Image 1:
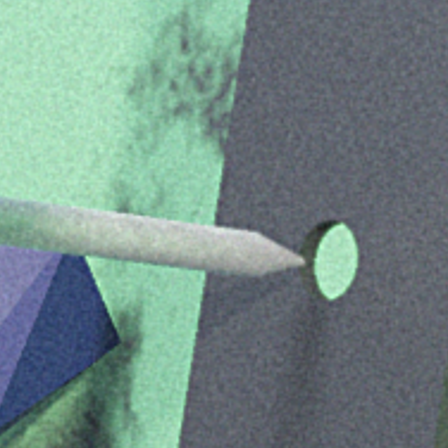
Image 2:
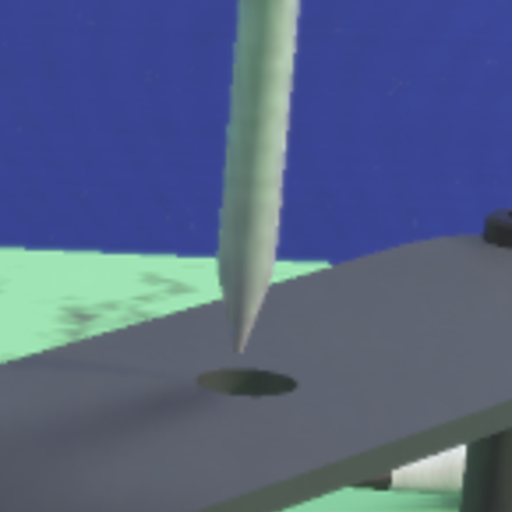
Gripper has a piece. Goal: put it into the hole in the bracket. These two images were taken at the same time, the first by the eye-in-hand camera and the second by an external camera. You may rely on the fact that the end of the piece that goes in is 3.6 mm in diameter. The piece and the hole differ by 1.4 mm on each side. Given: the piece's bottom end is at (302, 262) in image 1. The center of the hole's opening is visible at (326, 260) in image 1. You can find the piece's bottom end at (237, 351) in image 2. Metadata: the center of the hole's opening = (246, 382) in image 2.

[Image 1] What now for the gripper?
It's lined up and straight, so guide it straight in.
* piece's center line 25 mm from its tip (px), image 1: (50, 227)
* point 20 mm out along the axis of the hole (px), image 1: (129, 230)
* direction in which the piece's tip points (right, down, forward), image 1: [0.87, 0.13, 0.48]
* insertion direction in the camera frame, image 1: [0.87, 0.14, 0.47]
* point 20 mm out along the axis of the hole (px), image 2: (275, 67)
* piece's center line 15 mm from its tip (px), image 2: (258, 117)
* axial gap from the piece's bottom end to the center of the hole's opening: 2 mm
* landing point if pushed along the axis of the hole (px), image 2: (235, 382)
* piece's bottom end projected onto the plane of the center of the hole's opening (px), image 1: (320, 264)

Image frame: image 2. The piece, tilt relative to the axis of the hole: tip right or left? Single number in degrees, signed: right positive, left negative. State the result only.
0
